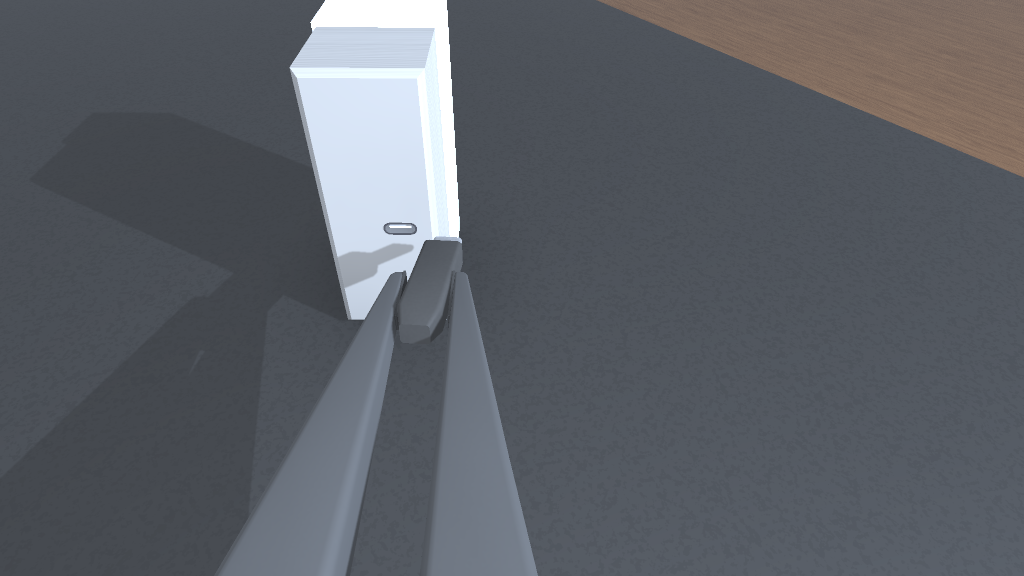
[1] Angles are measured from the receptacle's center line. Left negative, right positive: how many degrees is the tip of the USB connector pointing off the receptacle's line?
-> 6.9°
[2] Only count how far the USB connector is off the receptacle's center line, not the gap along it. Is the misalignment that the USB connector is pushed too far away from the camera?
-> No
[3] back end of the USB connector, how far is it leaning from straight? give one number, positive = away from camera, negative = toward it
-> -6.8°
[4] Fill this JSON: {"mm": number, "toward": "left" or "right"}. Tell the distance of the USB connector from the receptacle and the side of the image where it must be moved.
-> {"mm": 14.4, "toward": "left"}
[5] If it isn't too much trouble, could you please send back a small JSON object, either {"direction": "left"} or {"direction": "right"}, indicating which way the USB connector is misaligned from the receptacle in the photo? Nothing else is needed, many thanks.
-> {"direction": "right"}
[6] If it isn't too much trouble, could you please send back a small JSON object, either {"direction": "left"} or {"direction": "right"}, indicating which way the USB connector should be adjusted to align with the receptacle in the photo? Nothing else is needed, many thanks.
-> {"direction": "left"}
